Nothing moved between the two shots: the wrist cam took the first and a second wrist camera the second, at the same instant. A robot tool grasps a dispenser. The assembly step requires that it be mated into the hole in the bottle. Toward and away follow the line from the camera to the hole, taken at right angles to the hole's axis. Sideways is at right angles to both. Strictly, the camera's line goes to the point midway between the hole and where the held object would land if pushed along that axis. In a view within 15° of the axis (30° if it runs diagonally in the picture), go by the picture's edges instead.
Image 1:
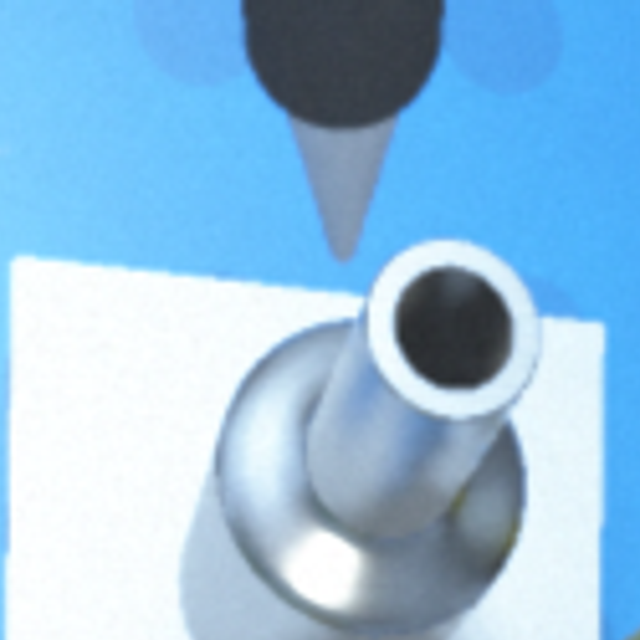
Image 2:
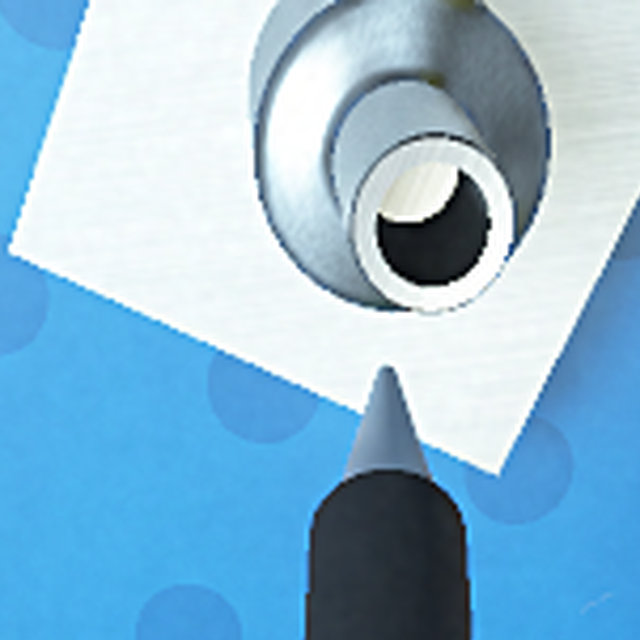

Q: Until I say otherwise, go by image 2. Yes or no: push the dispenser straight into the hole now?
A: No. Tilt the dispenser's tail end 8° right and 8° towards the camera, pivoting on its tip. Shift the dispenser 9 mm right and 8 mm towards the camera. Then slide it straight in.
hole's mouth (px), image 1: (454, 328)
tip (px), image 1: (343, 250)
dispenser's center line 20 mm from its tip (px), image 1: (343, 110)
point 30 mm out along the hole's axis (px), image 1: (555, 141)
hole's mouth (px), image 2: (433, 226)
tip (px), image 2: (386, 375)
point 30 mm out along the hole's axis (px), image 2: (469, 310)
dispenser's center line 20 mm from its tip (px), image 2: (387, 483)
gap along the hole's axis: 11 mm
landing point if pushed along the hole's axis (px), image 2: (378, 343)
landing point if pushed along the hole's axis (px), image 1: (319, 311)
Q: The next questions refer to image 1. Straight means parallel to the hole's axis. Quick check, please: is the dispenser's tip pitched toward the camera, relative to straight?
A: No
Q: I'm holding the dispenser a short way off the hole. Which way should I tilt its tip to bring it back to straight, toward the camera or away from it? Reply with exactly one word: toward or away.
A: toward
